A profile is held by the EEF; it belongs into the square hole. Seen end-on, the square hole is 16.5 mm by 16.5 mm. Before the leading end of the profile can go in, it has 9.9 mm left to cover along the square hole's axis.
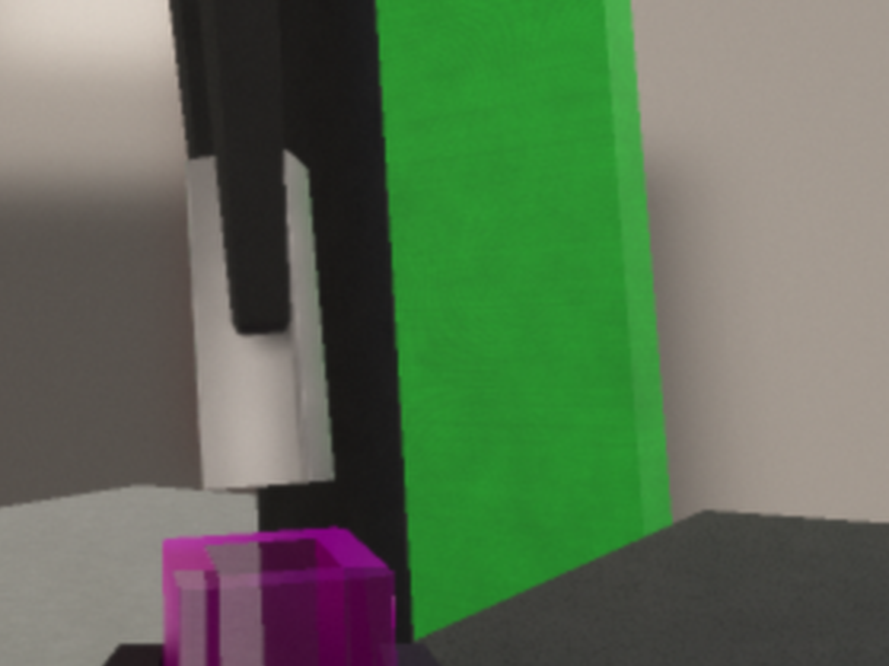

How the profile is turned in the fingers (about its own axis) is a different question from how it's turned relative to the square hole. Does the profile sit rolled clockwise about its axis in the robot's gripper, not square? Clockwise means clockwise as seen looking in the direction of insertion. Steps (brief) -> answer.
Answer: Across its tip, its midline runs from (218, 488) to (323, 480)
Square in the fingers, that would run from (216, 488) to (323, 480)
So it's rolled about 27° clockwise
=> yes
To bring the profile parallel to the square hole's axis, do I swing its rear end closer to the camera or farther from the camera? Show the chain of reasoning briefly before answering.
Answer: If it were straight, the profile would be seen about 80° from end-on
It's seen about 90° from end-on
Its rear end leans 90 - 80 = 10° farther from the camera, so its tip points closer to the camera
=> closer
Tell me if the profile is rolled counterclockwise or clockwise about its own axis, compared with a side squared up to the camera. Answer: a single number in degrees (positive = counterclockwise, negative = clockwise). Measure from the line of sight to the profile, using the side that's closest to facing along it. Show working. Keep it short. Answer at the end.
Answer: Across its tip, its midline runs from (218, 488) to (323, 480)
Square to the camera, that would run from (215, 488) to (324, 480)
So it's rolled about 17° clockwise
=> -17
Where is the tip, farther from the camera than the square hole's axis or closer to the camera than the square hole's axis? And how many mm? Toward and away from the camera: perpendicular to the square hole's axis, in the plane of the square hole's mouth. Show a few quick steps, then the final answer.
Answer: Tip at (270, 484), square hole at (270, 555)
Gap along the axis ≈ 9.9 mm
Pushed straight in, it lands at (271, 558)
Its miss has a component of 3.2 px closer to the camera
Scale that way ≈ 1.87 px/mm
Offset = 3.2 / 1.87 = 1.7 mm
=> 1.7 mm closer
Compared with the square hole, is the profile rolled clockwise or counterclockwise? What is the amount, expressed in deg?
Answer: 27° clockwise
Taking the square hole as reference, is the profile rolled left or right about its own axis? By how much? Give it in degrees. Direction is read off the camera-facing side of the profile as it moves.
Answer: 27° left
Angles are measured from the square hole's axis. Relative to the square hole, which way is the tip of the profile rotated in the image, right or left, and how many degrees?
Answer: Right, 3 degrees
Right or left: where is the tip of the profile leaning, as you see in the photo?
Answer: right
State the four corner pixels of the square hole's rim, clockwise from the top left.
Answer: (204, 545), (315, 538), (343, 567), (219, 575)
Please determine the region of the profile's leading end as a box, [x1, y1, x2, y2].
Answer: [200, 479, 336, 490]
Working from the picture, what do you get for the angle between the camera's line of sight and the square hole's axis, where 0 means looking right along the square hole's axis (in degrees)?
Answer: 76
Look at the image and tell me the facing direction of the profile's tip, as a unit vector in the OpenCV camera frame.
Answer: [0.07, 0.96, -0.27]
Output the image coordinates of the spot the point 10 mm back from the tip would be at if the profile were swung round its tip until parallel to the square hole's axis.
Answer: (269, 410)
